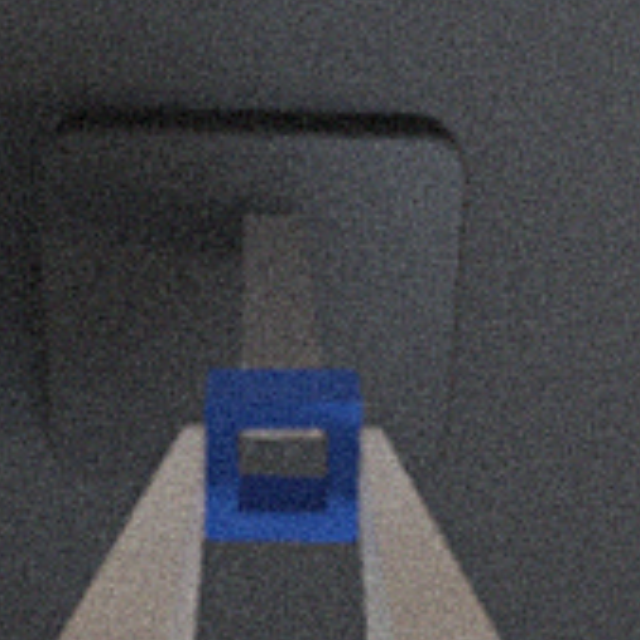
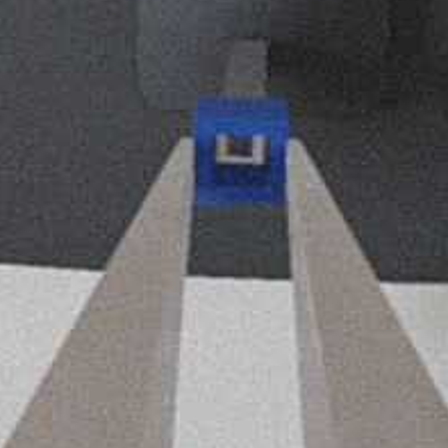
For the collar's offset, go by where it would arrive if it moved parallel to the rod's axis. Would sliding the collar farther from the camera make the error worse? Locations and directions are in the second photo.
No
